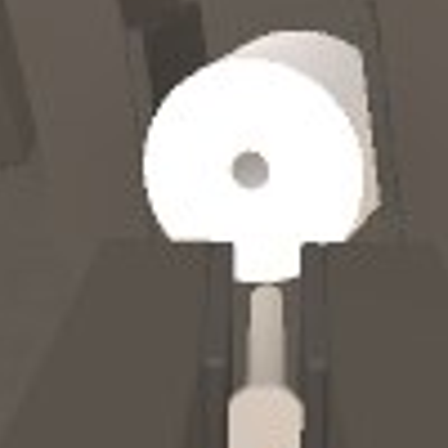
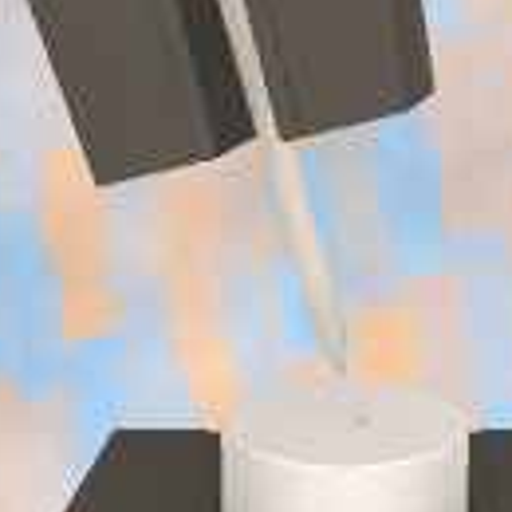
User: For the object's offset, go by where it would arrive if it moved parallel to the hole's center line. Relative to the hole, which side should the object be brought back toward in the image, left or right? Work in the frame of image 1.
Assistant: Left
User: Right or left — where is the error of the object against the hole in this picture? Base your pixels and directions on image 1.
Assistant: Right
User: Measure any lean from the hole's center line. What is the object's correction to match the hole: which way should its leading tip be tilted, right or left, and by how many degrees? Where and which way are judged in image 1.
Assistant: Right, 15 degrees
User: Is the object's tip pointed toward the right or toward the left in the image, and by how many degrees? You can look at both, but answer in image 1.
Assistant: Toward the left, 15°
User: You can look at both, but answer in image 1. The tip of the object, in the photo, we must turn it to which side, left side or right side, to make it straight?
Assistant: right
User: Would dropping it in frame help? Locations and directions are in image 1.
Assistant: No
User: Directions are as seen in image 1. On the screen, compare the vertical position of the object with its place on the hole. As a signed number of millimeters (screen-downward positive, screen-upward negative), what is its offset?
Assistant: +10 mm
